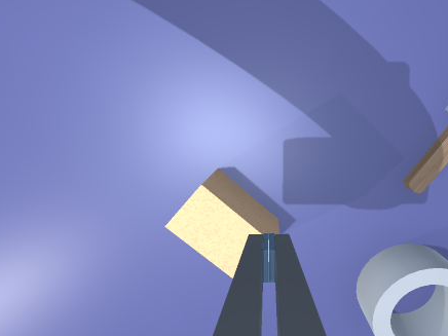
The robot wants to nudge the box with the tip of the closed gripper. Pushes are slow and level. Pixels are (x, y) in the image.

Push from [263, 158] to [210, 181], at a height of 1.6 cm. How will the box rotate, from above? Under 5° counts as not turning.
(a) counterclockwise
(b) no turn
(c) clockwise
a
